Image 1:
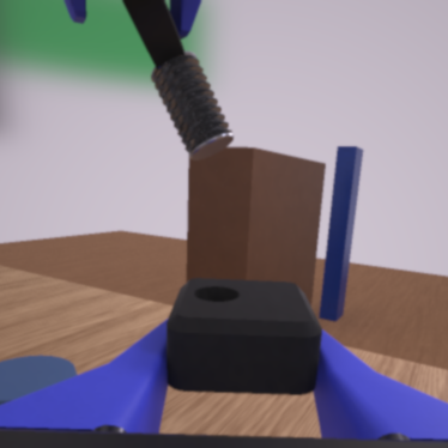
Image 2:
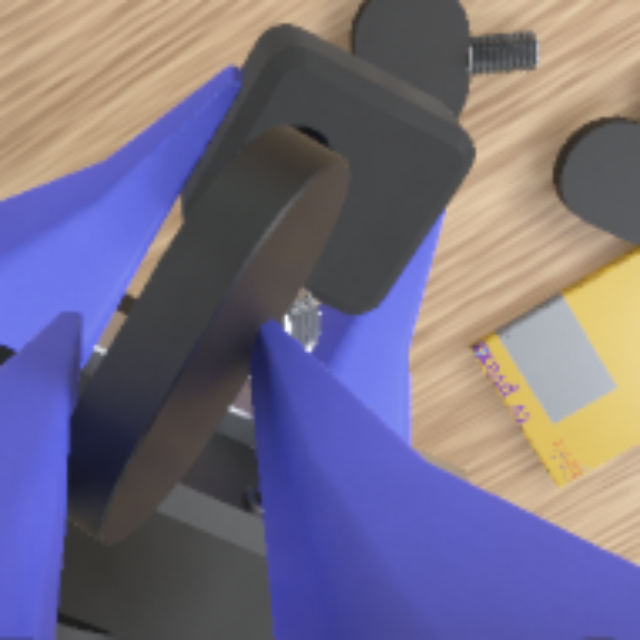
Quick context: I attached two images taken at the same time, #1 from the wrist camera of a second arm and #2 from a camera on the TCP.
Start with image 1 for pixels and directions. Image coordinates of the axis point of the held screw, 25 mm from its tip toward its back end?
(154, 26)
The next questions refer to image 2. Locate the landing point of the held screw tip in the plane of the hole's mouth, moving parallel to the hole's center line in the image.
(254, 210)
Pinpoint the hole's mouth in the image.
(294, 163)
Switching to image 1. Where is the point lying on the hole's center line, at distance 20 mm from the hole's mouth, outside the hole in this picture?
(219, 210)
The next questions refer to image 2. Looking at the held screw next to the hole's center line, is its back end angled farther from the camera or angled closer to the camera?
Closer
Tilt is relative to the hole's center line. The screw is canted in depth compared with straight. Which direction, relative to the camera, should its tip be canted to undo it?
Toward the camera
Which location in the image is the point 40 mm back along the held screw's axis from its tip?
(167, 344)
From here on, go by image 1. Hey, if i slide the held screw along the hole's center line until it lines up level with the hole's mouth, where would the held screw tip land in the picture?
(208, 306)
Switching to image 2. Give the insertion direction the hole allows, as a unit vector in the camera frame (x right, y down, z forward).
[-0.01, -0.38, 0.93]
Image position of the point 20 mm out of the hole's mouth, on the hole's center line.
(313, 220)
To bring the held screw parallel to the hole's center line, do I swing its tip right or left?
Left
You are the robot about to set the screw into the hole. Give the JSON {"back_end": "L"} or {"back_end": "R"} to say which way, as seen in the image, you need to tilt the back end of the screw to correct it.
{"back_end": "R"}
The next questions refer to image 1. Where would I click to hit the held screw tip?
(212, 148)
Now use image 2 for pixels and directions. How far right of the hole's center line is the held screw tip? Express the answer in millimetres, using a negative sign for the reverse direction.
-7.0
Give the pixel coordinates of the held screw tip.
(279, 321)
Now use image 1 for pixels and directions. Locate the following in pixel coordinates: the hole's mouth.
(216, 293)
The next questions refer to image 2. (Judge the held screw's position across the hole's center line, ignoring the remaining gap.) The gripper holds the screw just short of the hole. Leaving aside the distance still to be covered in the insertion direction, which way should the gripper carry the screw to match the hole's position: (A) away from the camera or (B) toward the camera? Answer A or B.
B
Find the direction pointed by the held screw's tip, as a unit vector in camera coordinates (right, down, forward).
[0.31, 0.05, 0.95]
